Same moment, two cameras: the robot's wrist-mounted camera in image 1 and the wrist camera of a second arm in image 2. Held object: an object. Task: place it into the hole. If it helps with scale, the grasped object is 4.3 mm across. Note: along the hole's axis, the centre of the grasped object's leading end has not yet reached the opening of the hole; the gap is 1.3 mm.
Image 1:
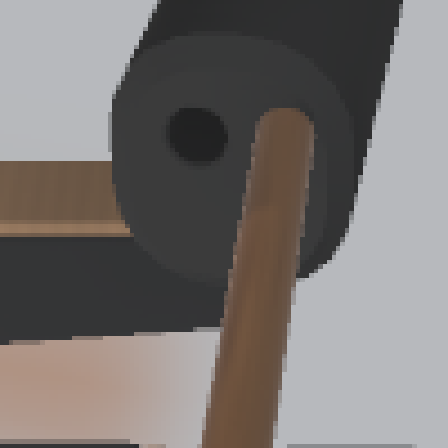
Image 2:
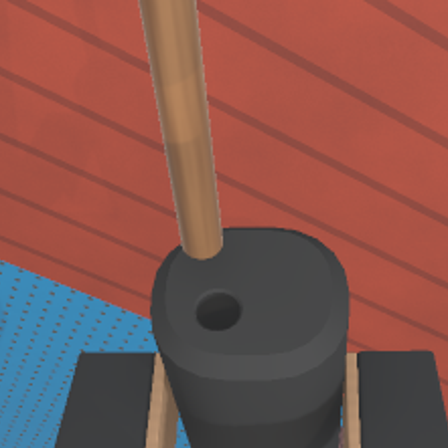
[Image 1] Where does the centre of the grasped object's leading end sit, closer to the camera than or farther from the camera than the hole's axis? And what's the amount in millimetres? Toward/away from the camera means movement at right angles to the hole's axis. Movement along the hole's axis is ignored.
closer, 3.9 mm
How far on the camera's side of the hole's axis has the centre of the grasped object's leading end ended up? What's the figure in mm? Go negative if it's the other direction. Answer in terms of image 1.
+3.9
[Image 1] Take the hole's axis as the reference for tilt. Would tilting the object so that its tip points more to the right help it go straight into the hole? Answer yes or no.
yes
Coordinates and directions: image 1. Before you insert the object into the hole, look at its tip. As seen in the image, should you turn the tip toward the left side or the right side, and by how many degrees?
The right side, 4 degrees
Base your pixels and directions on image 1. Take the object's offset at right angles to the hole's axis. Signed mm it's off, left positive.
-6.1 mm
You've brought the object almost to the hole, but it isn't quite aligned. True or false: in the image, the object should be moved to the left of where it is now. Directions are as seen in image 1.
True
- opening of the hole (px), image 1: [197, 137]
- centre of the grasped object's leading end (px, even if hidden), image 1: [286, 131]
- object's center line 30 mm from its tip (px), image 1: [250, 358]
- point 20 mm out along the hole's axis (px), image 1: [145, 272]
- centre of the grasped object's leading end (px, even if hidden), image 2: [202, 246]
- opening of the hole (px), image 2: [217, 309]
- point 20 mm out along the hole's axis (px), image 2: [192, 175]
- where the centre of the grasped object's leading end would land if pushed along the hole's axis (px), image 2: [204, 253]
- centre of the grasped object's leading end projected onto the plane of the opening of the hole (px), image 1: [288, 123]
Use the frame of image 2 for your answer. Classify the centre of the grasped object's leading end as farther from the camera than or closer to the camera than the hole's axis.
farther
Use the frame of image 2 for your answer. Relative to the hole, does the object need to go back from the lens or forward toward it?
Forward toward the lens, 7.2 mm.
